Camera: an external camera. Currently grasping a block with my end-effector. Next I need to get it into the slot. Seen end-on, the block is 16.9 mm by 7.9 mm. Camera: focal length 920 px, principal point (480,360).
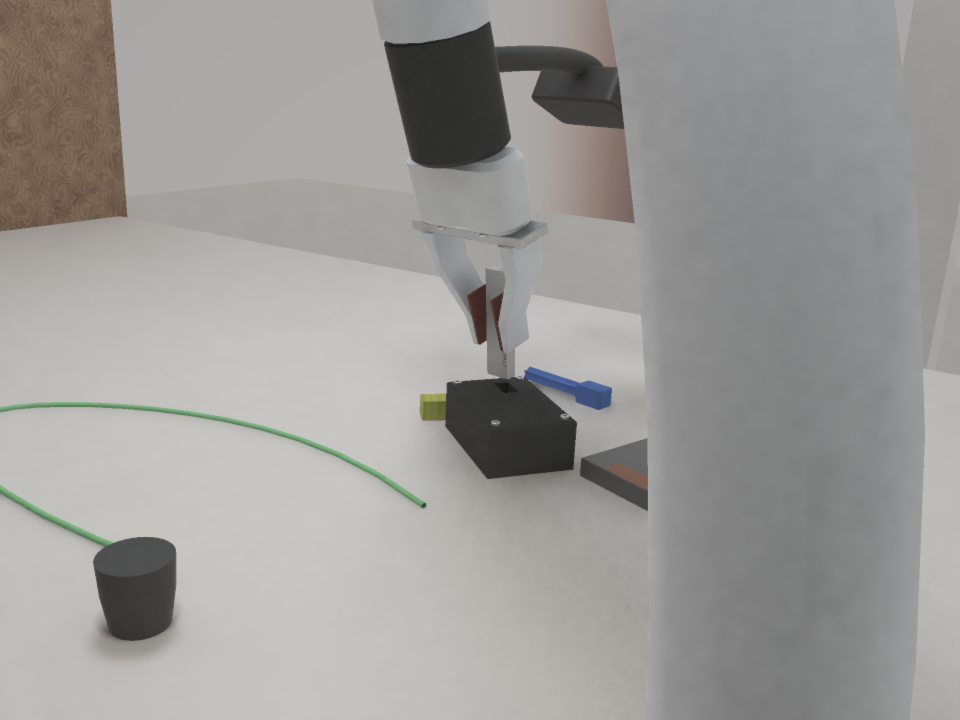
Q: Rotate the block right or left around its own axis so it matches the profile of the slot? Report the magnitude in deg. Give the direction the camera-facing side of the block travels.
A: left, 26.7°

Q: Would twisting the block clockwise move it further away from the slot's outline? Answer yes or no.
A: No

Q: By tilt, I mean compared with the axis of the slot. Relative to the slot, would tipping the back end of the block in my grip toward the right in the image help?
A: Yes
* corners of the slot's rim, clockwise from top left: (493,383), (507,382), (518,391), (503,393)
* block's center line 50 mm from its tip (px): (500,297)
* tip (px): (501,375)
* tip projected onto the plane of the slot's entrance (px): (500,387)
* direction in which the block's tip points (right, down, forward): [0.02, 0.94, 0.33]

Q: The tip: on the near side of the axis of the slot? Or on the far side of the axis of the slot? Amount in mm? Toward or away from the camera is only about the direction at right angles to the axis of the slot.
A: near side, 0.7 mm
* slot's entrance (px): (505,387)
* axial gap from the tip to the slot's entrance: 8.3 mm
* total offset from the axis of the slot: 3.5 mm
